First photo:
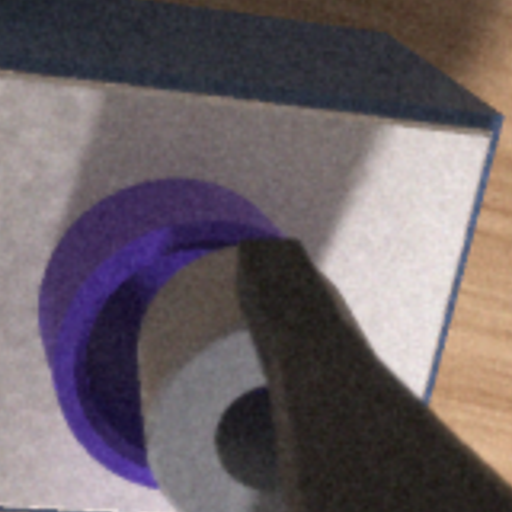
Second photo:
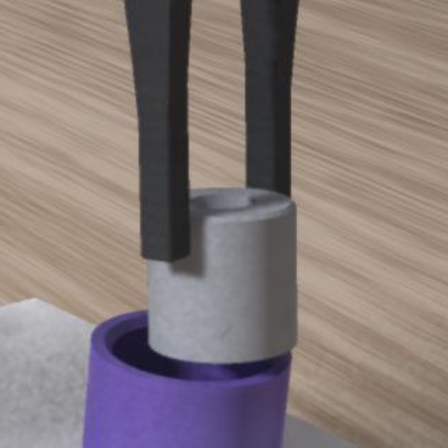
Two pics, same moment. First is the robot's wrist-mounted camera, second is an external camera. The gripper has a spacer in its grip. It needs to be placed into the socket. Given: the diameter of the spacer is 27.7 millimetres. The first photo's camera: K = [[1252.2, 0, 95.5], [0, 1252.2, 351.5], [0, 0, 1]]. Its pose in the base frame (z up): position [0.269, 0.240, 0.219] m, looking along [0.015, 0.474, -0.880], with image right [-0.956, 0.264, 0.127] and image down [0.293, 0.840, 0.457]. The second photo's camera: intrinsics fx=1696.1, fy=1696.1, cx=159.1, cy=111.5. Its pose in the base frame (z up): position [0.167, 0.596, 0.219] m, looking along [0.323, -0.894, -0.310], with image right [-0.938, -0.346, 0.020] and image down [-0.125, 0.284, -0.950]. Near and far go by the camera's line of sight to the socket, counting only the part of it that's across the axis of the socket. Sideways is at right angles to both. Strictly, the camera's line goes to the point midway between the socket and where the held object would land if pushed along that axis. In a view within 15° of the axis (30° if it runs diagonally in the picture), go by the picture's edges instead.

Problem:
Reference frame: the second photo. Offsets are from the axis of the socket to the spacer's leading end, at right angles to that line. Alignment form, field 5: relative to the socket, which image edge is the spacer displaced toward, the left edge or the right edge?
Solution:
Right edge
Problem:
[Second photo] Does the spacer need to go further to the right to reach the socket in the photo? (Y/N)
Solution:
N
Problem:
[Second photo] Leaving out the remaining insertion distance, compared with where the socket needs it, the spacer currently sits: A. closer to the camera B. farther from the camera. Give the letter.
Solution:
A
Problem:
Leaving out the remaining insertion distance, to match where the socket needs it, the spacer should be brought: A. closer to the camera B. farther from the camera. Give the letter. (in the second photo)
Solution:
B
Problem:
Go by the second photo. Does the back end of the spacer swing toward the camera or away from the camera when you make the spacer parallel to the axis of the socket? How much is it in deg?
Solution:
toward, 5.1 degrees
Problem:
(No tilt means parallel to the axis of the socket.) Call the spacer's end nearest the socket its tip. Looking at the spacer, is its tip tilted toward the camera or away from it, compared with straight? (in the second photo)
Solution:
toward
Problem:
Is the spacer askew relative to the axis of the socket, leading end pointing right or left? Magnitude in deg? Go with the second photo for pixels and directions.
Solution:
right, 6.1 degrees
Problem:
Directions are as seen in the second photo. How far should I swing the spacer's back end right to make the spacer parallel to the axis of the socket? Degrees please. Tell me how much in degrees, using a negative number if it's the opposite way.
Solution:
6.1
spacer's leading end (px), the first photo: (246, 349)
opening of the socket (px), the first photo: (200, 362)
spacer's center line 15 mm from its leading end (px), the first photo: (260, 396)
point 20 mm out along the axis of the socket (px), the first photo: (237, 429)
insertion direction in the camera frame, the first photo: [-0.14, -0.38, 0.92]
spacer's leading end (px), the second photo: (223, 340)
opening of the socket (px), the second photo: (191, 345)
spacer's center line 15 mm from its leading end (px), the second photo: (222, 262)
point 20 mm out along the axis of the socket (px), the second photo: (200, 245)
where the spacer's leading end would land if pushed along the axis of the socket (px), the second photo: (222, 351)
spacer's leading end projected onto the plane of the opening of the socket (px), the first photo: (242, 343)
